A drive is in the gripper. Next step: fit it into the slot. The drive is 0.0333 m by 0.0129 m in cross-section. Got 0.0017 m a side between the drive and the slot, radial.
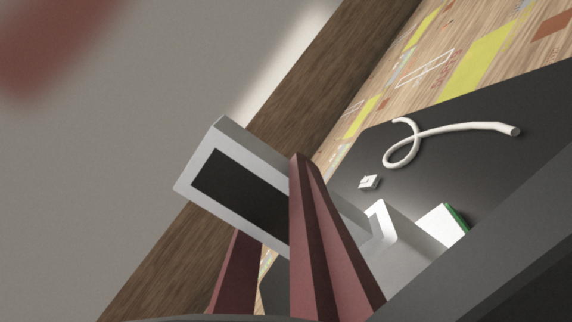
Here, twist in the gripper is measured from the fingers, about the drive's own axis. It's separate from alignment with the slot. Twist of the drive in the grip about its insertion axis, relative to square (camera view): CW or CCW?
CW
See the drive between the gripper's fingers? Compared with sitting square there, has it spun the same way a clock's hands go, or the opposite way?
It has spun the same way as a clock's hands, by 10°.
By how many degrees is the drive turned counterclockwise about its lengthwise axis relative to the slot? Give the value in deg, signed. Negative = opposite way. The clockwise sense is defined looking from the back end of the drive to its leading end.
0
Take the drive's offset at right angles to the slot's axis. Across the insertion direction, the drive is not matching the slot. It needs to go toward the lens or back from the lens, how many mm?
Back from the lens, 3 mm.
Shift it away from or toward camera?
Away
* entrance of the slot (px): (350,247)
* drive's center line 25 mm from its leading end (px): (299,218)
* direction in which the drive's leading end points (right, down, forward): [0.80, 0.56, 0.20]
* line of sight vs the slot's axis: 57°
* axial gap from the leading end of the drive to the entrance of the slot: 4 mm
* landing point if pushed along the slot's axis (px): (351,252)
